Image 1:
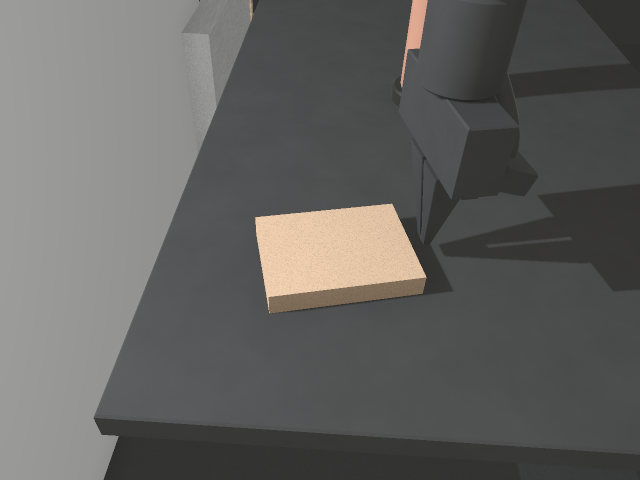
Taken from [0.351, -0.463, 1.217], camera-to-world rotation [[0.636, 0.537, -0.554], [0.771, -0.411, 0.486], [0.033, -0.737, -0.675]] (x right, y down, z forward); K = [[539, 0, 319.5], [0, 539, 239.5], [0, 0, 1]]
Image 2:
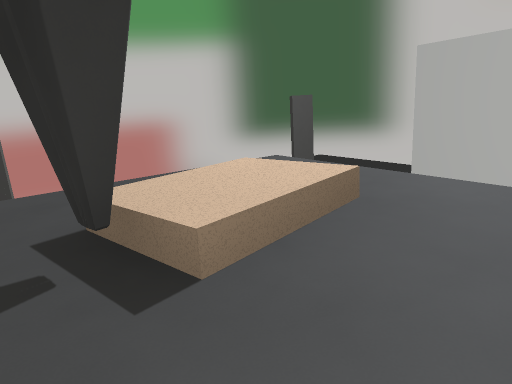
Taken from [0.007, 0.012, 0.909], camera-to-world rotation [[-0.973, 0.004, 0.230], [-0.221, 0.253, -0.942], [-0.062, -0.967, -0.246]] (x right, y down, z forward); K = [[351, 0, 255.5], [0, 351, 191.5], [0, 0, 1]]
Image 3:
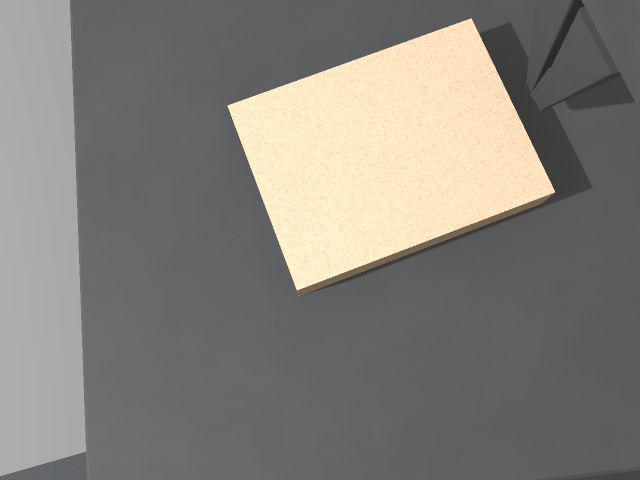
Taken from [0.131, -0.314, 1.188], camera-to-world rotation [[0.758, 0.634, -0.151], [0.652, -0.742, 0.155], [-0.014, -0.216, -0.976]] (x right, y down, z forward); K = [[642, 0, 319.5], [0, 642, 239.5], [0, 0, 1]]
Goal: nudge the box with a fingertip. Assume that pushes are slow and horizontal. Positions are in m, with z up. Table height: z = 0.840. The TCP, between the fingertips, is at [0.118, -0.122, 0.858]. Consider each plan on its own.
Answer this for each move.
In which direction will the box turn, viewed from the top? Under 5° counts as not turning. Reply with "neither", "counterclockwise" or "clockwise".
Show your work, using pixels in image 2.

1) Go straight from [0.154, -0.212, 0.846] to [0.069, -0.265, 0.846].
Center of mass: [231, 195]
Path: [135, 198] to [262, 181]
Looking along the push, its line passes 0.051 m left of the center of mass.
Pushing on the left turns it clockwise.
Answer: clockwise

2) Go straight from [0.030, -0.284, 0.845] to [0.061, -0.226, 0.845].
Center of mass: [231, 195]
Path: [311, 177] to [261, 195]
Looking along the push, its line passes 0.001 m left of the center of mass.
That leaves almost no lever to turn it.
Answer: neither

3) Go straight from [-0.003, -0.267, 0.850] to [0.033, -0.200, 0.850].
Center of mass: [231, 195]
Path: [351, 175] to [296, 198]
Looking along the push, its line passes 0.037 m left of the center of mass.
Pushing on the left turns it clockwise.
Answer: clockwise

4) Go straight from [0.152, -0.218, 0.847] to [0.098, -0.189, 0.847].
Center of mass: [231, 195]
Path: [141, 195] to [193, 206]
Looking along the push, its line passes 0.020 m right of the center of mass.
Pushing on the right turns it counterclockwise.
Answer: counterclockwise

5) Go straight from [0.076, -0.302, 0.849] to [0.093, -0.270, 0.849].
Center of mass: [231, 195]
Path: [262, 169] to [236, 177]
Looking along the push, its line passes 0.049 m right of the center of mass.
Pushing on the right turns it counterclockwise.
Answer: counterclockwise
